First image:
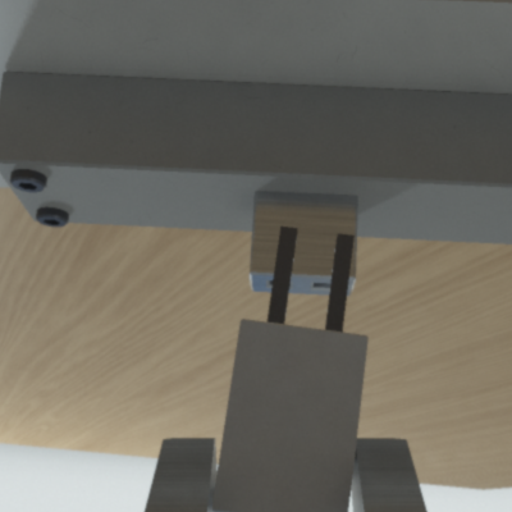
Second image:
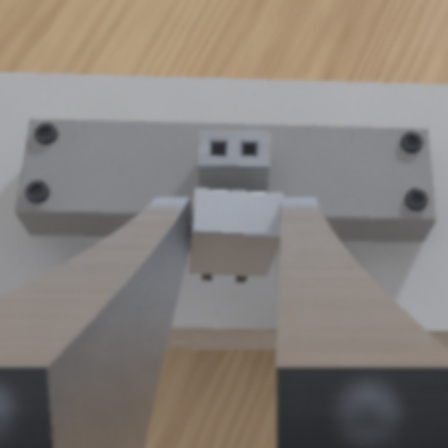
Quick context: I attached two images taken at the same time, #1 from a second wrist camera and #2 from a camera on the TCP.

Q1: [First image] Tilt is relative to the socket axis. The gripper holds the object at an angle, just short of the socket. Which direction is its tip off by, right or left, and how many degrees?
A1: Right, 5 degrees

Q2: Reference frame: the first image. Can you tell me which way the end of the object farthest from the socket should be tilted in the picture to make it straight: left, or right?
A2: Right

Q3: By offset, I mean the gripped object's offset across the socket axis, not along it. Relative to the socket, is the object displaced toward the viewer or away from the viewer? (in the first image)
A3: Toward the viewer

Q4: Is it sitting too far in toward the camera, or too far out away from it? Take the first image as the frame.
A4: Too far in toward the camera

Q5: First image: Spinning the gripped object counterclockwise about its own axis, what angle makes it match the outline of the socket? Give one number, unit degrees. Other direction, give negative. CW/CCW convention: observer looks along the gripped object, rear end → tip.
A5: 0
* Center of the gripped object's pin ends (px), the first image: (317, 233)
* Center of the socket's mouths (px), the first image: (301, 285)
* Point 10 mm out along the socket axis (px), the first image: (299, 339)
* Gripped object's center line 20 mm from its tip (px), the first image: (298, 371)
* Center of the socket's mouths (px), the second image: (233, 148)
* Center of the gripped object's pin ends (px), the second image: (223, 276)
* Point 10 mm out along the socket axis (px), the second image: (233, 129)
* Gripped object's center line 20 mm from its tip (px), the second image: (230, 247)
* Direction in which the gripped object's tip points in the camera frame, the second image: [-0.14, 0.44, 0.89]
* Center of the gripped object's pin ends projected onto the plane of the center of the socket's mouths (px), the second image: (223, 280)
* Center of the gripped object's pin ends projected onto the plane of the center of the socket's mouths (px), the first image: (318, 212)

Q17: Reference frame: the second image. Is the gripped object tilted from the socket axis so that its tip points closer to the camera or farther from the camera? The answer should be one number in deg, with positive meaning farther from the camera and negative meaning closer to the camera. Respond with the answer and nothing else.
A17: 0

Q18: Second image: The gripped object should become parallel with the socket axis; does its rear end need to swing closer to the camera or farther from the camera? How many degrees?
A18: 0°

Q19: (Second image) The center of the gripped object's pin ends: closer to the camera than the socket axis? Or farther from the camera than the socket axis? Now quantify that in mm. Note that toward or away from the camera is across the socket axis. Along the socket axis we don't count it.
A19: 35 mm closer

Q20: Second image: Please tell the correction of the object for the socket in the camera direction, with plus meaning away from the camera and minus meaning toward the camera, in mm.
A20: +35 mm
